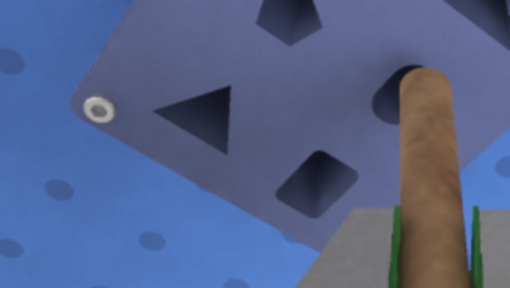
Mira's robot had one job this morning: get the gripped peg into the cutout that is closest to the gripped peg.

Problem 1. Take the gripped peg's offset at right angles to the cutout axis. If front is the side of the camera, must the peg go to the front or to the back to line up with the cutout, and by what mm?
To the back, 4 mm.

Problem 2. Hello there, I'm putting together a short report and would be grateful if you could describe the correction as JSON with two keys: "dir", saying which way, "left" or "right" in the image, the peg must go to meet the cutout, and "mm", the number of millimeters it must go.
{"dir": "left", "mm": 4}

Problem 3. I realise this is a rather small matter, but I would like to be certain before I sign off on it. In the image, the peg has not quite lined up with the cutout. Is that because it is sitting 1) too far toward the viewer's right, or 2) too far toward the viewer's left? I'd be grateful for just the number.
1

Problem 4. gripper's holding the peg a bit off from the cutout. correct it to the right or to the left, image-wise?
to the left

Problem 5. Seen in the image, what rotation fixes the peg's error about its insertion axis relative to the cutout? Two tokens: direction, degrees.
clockwise 40

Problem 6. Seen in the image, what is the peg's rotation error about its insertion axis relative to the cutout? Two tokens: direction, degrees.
anticlockwise 40
